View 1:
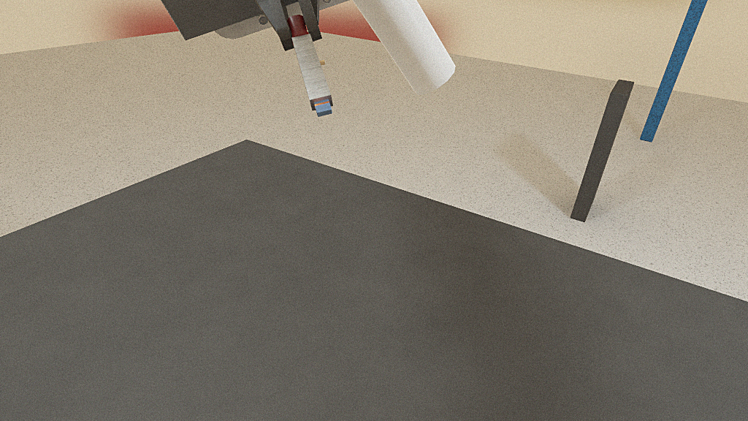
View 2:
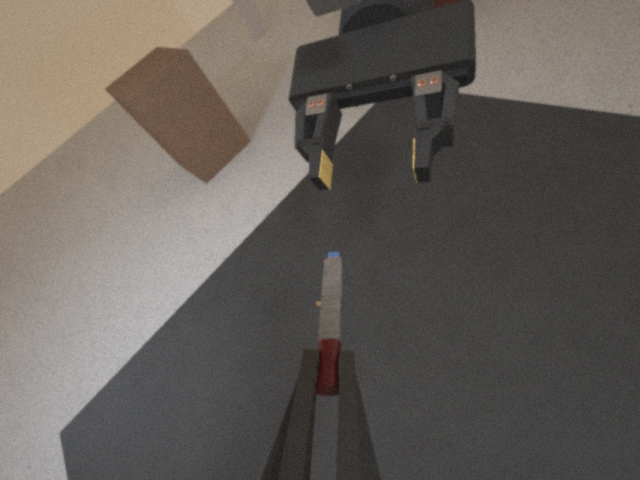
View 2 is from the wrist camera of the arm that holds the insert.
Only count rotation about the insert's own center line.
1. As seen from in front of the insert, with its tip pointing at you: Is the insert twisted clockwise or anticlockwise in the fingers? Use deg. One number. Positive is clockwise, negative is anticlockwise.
+7

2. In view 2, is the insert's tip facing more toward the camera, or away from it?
away

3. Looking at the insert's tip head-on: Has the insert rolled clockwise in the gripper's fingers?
yes
